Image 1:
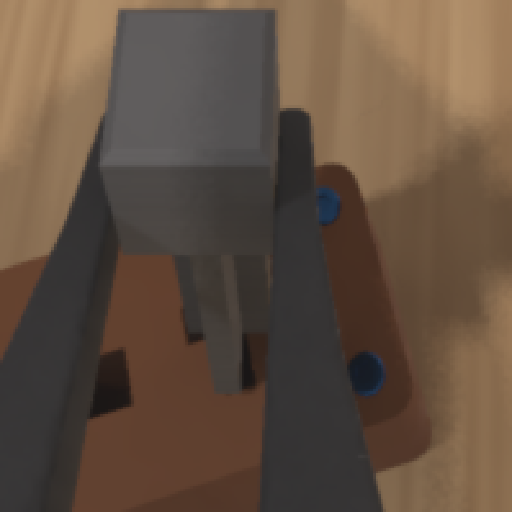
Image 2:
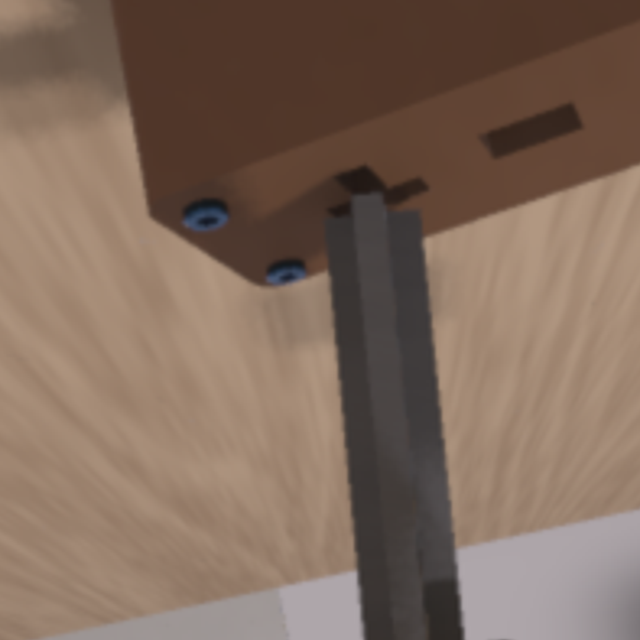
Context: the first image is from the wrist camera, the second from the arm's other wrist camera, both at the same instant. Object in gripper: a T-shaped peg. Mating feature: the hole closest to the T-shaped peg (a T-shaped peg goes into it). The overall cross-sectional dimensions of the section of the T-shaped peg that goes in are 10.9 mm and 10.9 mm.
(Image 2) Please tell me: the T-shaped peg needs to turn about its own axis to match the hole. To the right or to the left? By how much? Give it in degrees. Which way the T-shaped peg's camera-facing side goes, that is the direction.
left, 14.9°
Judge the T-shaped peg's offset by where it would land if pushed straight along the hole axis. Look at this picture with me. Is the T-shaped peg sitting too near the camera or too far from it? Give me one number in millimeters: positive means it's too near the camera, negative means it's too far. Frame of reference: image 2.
+1.1 mm
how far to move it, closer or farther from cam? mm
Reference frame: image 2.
farther, 1.1 mm
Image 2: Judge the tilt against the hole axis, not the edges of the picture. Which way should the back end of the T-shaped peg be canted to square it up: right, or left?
It should be canted right.
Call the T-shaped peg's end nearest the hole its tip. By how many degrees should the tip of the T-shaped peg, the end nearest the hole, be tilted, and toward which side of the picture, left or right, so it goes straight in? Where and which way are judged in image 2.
7.0° to the left
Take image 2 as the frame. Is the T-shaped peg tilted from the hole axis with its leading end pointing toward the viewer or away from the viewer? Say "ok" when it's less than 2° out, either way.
toward
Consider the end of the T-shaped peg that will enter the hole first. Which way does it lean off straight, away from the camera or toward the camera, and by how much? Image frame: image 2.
Toward the camera, 7.4°
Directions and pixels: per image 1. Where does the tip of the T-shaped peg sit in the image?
(229, 346)
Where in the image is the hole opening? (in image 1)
(231, 341)
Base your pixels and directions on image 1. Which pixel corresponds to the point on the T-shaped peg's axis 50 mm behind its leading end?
(205, 182)
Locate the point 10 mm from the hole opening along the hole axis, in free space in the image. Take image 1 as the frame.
(217, 325)
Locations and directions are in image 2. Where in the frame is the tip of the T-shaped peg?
(370, 209)
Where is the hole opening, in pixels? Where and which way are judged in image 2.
(368, 189)
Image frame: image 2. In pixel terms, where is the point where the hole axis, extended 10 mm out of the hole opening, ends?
(387, 271)
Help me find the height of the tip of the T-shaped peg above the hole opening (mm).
2.9 mm
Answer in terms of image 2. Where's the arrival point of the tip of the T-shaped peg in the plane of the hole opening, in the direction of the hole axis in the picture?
(365, 185)
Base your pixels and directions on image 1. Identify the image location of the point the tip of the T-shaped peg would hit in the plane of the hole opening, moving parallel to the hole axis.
(233, 350)
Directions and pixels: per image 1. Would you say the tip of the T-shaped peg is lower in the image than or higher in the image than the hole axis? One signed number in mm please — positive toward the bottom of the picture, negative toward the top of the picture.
+1.1
